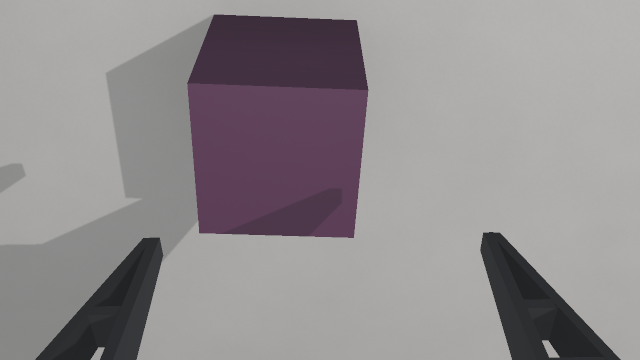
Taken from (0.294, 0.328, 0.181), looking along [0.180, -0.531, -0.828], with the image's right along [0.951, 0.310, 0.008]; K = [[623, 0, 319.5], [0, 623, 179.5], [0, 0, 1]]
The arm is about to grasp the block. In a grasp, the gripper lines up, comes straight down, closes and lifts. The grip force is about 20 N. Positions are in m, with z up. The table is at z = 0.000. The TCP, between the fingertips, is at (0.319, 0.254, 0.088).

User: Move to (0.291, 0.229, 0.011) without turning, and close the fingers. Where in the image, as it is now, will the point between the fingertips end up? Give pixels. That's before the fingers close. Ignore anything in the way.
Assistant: (207, 121)

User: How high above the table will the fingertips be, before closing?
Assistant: 0.011 m

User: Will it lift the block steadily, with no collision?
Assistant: No

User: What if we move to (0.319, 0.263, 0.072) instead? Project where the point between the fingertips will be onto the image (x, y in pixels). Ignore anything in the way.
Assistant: (334, 161)

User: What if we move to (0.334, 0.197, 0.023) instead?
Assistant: (307, 252)

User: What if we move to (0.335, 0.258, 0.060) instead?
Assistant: (390, 170)

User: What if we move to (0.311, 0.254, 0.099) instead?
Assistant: (278, 275)

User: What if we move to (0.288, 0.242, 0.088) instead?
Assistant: (149, 253)

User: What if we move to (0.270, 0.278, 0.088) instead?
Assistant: (71, 61)

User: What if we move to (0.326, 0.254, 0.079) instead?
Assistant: (349, 222)

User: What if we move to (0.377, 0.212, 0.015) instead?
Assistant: (441, 234)
